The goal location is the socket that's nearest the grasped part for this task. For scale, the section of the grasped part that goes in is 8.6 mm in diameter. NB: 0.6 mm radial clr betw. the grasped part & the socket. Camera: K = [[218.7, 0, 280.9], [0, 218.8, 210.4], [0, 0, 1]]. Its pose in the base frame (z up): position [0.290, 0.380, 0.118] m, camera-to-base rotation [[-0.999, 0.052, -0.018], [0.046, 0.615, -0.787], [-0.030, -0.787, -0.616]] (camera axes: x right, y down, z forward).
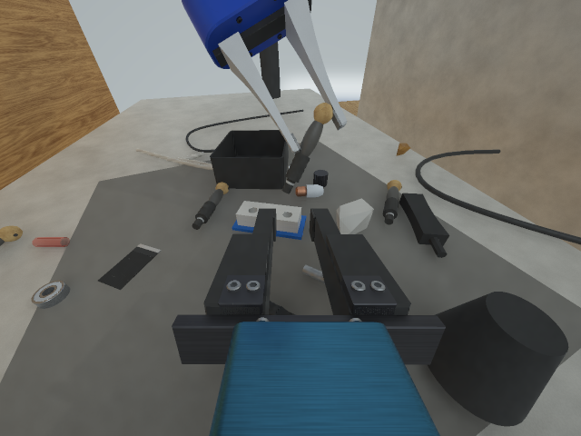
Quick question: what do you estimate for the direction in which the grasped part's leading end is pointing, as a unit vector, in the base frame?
[0.46, 0.30, -0.84]
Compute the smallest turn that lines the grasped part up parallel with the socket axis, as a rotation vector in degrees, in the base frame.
[-18, 28, 0]
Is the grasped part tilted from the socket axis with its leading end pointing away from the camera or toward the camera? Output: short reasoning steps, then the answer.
If it were straight, the grasped part would be seen about 57° from end-on
It's seen about 79° from end-on
Its upper end leans 79 - 57 = 22° away from the camera, so its leading end points toward the camera
So: Toward
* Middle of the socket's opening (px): (287, 214)
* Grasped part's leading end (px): (285, 192)
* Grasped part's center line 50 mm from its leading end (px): (308, 144)
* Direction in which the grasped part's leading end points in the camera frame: [-0.42, 0.87, 0.27]
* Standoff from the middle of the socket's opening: 27.9 mm
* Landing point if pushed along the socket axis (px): (286, 214)
